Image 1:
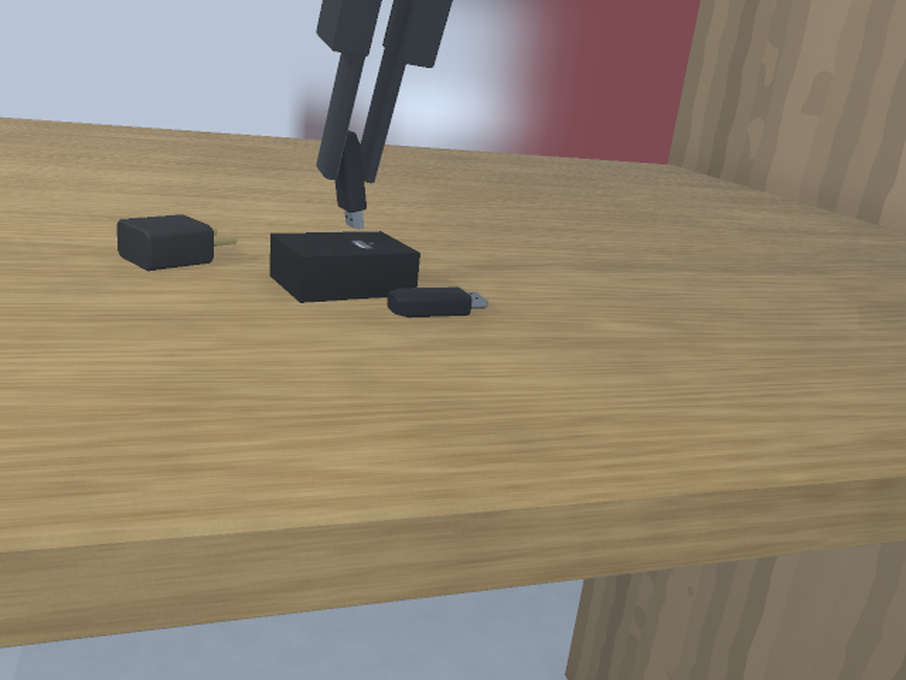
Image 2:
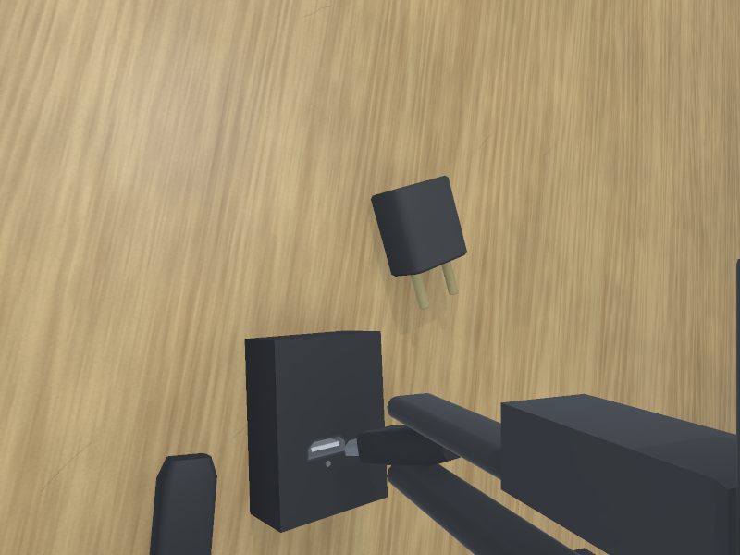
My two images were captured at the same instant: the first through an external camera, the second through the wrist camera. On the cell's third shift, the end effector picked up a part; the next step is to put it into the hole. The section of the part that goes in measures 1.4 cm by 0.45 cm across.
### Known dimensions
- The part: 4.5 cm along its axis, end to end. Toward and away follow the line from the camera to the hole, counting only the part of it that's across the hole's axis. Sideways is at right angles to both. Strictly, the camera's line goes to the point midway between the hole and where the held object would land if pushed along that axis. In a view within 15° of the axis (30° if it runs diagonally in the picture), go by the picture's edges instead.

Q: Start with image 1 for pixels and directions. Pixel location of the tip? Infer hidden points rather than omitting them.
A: (354, 225)

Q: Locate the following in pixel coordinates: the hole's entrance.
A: (361, 244)

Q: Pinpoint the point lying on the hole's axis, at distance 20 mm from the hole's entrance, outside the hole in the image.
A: (364, 203)

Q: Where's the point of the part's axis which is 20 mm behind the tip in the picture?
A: (349, 185)

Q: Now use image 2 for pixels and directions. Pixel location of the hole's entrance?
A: (327, 447)

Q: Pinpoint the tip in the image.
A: (361, 444)

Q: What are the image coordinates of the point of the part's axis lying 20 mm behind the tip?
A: (400, 444)

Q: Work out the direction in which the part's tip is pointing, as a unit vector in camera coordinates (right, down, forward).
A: [-0.60, 0.24, 0.76]

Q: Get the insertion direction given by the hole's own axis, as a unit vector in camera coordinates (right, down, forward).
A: [-0.62, 0.06, 0.78]

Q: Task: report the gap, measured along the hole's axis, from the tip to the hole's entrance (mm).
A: 7.0

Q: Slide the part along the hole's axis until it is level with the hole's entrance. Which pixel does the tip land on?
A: (349, 441)

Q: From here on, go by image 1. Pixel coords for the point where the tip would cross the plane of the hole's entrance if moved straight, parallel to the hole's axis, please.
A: (353, 239)

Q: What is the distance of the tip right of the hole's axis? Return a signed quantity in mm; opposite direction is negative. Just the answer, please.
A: -4.0

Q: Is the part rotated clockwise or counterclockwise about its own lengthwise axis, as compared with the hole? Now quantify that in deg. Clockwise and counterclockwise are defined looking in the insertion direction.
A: 0°

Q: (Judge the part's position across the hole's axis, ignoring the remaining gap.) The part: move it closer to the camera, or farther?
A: Closer

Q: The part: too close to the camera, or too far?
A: Too far

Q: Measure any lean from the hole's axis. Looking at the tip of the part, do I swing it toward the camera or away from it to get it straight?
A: Toward

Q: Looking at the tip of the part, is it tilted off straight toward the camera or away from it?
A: Away

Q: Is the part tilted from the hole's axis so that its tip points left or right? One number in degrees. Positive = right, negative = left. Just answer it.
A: 10

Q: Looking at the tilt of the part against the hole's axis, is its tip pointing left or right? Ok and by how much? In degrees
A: 10° right
